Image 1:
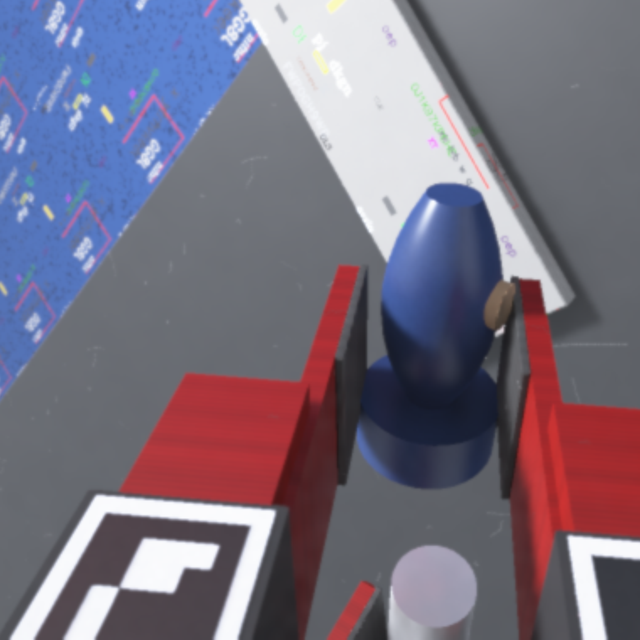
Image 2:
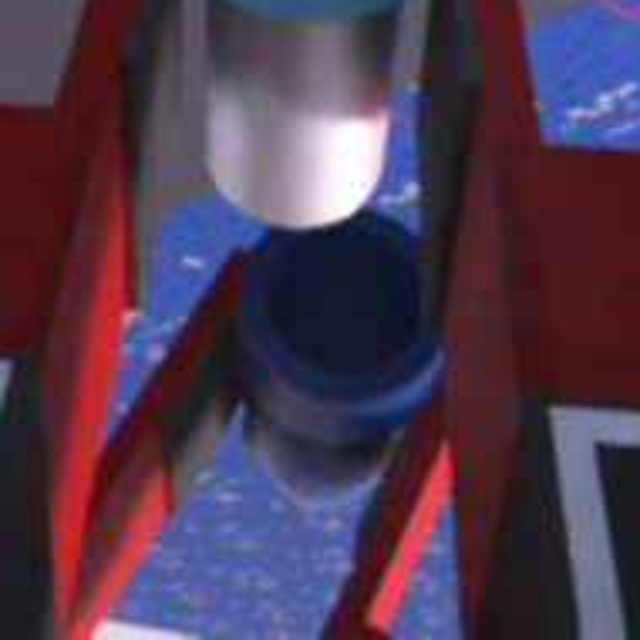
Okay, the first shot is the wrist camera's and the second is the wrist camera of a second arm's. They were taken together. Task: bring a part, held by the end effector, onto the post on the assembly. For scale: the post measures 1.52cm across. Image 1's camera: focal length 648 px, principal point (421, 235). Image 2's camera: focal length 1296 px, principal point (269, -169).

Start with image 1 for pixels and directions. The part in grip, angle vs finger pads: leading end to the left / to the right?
Left

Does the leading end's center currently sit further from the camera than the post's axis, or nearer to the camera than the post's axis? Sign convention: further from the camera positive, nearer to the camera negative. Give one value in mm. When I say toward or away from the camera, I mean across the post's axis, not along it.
6

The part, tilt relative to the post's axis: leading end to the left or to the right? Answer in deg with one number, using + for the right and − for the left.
-1

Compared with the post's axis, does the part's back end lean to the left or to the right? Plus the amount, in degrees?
Right, 1 deg

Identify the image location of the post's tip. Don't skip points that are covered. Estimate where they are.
(434, 584)

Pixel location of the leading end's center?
(424, 435)

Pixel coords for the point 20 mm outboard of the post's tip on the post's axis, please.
(443, 508)

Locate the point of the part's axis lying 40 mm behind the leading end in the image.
(451, 217)

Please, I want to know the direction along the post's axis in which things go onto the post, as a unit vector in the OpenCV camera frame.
[-0.07, 0.88, 0.48]

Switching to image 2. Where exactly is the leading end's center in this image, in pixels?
(344, 296)

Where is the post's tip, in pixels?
(294, 150)

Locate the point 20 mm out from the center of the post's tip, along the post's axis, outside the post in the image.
(286, 274)

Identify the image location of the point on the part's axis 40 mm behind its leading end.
(319, 460)

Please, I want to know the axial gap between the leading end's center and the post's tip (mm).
30 mm

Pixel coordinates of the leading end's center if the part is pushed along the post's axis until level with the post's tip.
(365, 120)

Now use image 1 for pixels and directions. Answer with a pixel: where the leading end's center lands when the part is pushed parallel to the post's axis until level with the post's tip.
(414, 551)

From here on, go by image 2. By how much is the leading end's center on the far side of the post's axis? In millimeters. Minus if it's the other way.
4

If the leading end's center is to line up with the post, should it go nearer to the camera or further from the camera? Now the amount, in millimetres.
Nearer, 4 mm

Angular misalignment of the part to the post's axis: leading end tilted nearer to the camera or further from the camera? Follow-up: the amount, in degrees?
Nearer, 1 deg

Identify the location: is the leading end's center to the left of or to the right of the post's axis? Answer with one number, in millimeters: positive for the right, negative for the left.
6

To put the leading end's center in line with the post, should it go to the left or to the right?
Left
